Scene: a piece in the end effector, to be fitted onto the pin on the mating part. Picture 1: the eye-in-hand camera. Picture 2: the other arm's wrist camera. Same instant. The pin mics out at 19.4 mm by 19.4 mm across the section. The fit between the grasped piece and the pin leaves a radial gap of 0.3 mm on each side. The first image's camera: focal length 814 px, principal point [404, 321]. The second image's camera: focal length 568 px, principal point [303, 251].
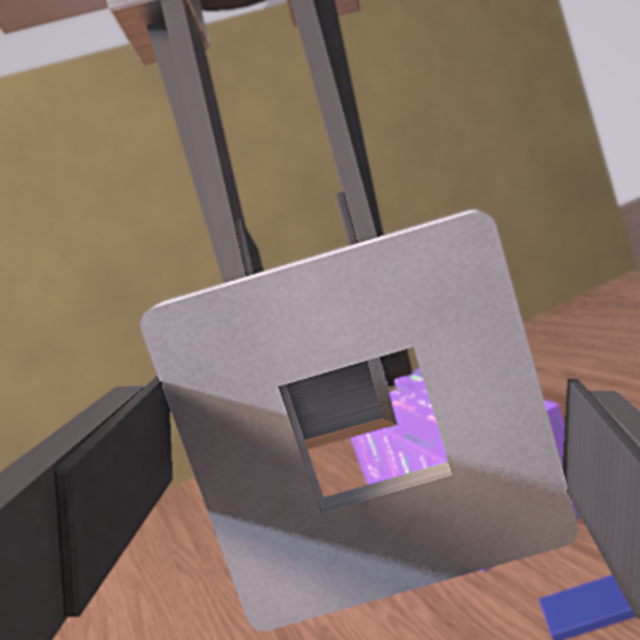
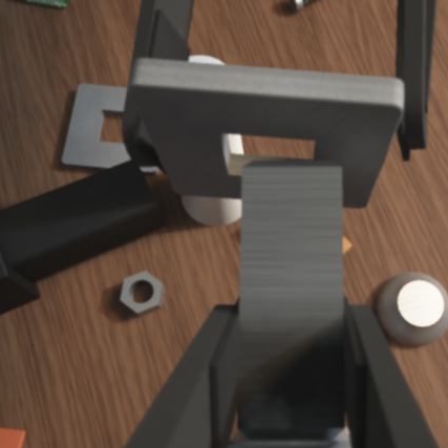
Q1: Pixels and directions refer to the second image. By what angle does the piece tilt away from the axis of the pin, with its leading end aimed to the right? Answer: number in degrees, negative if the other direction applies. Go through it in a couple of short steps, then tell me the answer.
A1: Leading end at [269, 159]
10 mm back along its center line: [272, 119]
If it were straight, that would be at [269, 116]
The difference has a component of 3.2 px to the right
At about 4.39 px/mm, that's 3.2 / 4.39 = 0.7 mm
Its rear end leans asin(0.7 / 10) = 4° that way, so its leading end points to the left
Answer: -4

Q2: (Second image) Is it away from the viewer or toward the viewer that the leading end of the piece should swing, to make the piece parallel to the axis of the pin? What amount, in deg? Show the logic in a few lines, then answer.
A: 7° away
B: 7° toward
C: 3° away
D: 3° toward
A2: Leading end at [269, 159]
10 mm back along its center line: [272, 119]
If it were straight, that would be at [269, 116]
The difference has a component of 2.3 px away from the viewer
At about 1.76 px/mm, that's 2.3 / 1.76 = 1.3 mm
Its rear end leans asin(1.3 / 10) = 7° that way, so its leading end points toward the viewer
Answer: A

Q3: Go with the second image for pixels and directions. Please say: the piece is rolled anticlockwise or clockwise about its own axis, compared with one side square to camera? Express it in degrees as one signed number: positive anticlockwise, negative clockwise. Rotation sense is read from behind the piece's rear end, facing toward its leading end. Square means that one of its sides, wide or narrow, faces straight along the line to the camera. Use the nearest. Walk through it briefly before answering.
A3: Across its leading end, its midline runs from [154, 150] to [382, 167]
Square to the camera, that would run from [153, 146] to [381, 171]
So it's rolled about 4° clockwise
Answer: -4

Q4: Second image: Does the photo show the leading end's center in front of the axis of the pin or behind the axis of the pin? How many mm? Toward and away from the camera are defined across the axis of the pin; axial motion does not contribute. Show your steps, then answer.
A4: Leading end at [269, 159], pin at [292, 172]
Gap along the axis ≈ 5.1 mm
Pushed straight on, it lands at [268, 181]
Its miss has a component of 9.1 px away from the viewer
Scale that way ≈ 1.38 px/mm
Offset = 9.1 / 1.38 = 6.6 mm
Answer: behind, 6.6 mm

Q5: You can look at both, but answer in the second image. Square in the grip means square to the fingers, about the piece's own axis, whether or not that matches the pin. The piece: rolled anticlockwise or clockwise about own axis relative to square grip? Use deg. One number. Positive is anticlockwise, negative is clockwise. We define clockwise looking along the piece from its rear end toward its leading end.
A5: 17

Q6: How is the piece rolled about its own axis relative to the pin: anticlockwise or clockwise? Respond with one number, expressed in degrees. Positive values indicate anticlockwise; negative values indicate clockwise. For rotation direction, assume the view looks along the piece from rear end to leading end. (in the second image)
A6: 2
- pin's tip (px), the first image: [322, 384]
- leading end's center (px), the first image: [367, 419]
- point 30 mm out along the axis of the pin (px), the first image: [309, 414]
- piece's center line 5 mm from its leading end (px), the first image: [366, 429]
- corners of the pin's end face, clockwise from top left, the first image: [260, 349], [356, 323], [382, 418], [287, 444]
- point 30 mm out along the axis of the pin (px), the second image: [293, 41]
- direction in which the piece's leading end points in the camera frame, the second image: [-0.07, 0.95, -0.30]
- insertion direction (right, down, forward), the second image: [0.00, 0.99, -0.17]
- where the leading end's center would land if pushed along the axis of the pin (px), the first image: [366, 413]

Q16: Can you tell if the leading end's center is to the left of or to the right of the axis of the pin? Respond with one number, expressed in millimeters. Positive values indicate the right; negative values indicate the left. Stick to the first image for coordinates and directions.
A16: 7.0

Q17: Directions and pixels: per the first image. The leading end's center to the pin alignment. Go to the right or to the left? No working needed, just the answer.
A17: left
